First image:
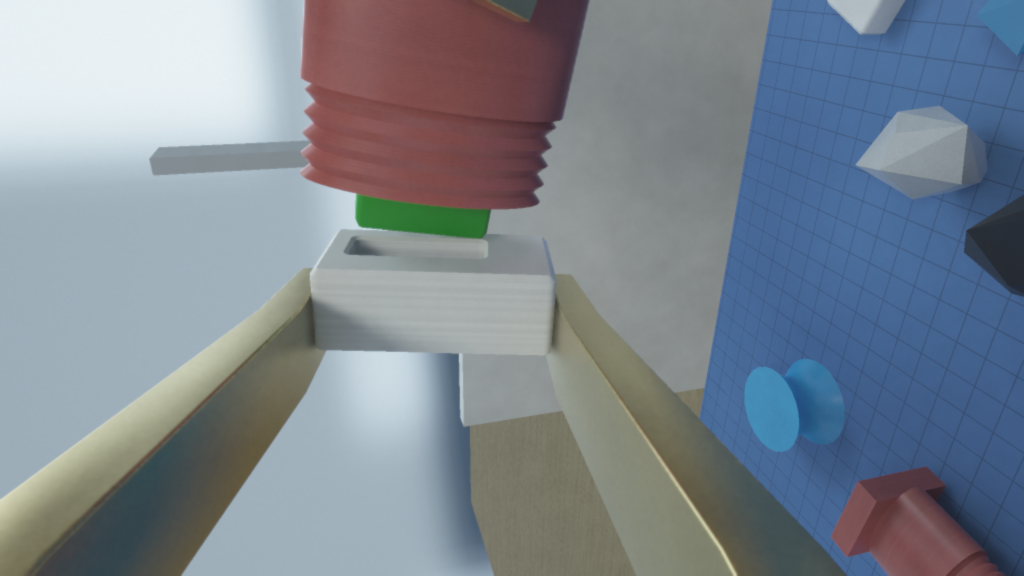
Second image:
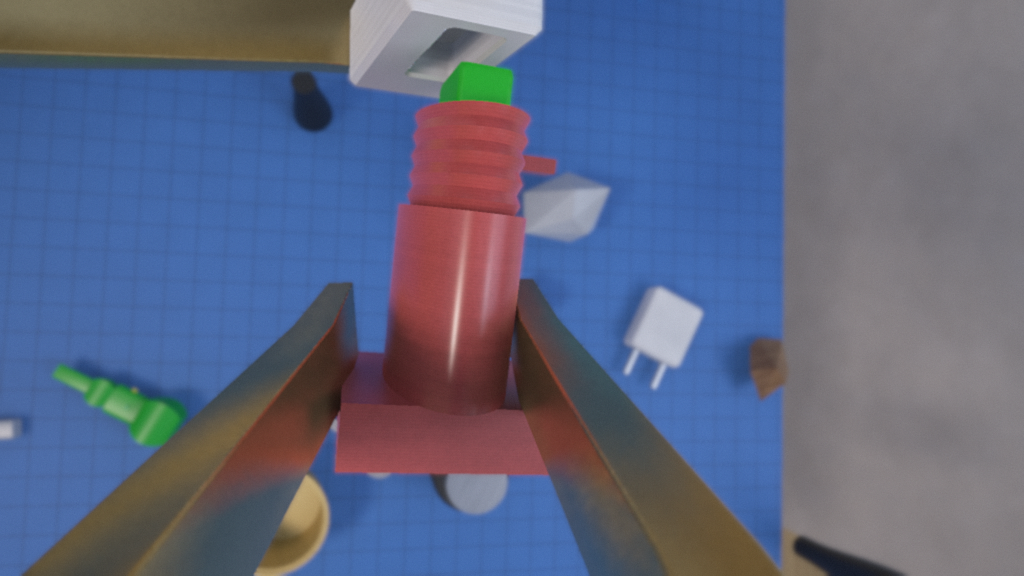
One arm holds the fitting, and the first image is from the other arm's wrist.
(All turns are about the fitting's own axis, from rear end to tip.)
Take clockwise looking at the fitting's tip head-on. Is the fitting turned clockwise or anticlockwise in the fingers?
anticlockwise

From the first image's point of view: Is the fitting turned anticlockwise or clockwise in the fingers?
clockwise

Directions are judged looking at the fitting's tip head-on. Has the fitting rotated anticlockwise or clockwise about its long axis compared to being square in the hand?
anticlockwise

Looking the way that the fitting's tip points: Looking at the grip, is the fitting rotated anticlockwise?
no
